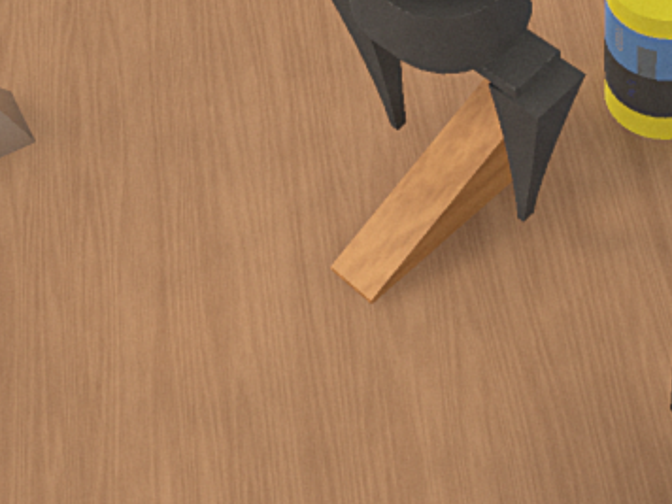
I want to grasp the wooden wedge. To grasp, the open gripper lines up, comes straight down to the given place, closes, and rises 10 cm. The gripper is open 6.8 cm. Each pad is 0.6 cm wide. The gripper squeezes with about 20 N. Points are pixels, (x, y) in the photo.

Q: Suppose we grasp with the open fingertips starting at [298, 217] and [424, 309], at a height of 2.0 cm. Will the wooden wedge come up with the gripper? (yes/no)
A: no
